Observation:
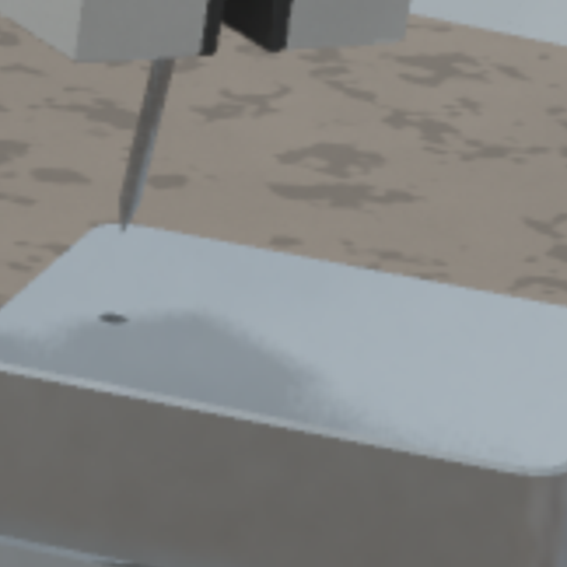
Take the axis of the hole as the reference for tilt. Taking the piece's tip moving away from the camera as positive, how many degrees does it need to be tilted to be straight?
8.5°
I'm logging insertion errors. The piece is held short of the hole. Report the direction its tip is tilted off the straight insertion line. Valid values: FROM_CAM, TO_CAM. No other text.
TO_CAM
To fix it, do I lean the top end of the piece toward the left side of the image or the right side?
Left side
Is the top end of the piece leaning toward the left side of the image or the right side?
Right side
